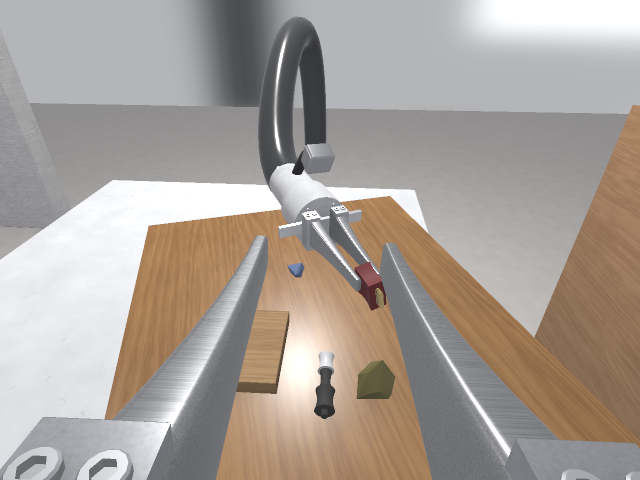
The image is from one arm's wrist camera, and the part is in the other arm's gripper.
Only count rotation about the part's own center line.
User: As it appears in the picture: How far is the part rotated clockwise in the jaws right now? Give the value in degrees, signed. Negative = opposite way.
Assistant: -10.7
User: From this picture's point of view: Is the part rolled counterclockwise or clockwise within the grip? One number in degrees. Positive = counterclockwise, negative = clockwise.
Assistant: +10.7
